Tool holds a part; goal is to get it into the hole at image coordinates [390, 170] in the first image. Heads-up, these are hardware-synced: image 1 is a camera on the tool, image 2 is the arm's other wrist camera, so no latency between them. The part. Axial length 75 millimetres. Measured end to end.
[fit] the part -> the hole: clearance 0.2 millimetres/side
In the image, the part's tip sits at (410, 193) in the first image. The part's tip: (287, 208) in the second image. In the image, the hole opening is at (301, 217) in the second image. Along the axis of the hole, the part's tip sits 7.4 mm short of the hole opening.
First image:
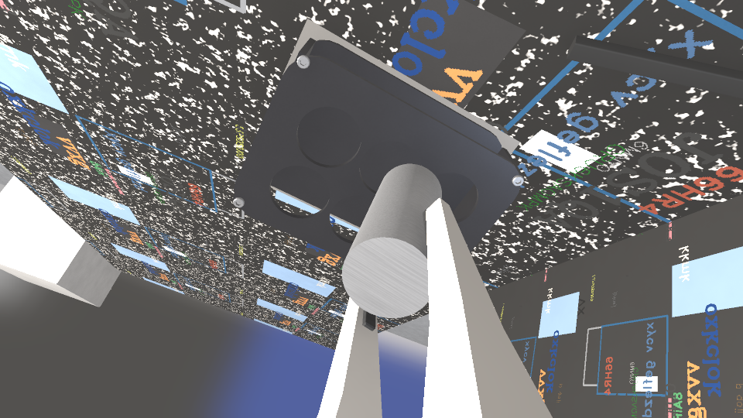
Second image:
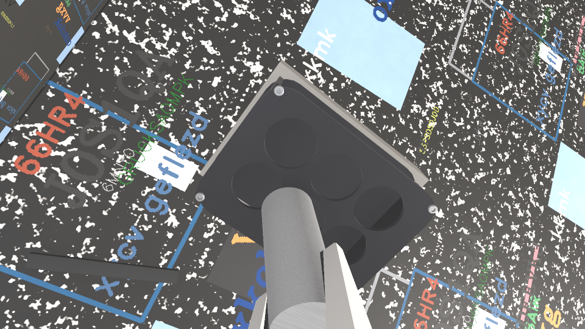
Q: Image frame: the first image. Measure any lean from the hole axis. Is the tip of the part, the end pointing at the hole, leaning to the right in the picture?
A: Yes

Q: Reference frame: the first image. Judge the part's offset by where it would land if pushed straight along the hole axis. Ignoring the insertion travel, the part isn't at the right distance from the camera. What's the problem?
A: It's too far from the camera.

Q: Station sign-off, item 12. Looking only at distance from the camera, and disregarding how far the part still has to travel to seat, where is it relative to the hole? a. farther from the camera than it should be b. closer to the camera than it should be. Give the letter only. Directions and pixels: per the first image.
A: a

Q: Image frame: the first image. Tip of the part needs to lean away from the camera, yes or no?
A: No

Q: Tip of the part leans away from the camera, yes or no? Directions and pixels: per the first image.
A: Yes
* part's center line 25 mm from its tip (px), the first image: (404, 215)
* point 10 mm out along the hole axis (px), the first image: (391, 180)
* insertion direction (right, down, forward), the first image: [0.02, -0.51, 0.86]
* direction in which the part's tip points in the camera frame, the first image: [0.18, -0.38, 0.91]
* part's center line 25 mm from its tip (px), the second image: (292, 238)
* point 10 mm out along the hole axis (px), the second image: (301, 226)
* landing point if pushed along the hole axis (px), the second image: (287, 202)
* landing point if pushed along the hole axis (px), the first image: (409, 186)

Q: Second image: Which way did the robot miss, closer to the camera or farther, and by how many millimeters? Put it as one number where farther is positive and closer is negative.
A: -9.4 mm

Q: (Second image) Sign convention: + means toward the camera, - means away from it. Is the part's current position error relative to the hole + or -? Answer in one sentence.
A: The error is +.
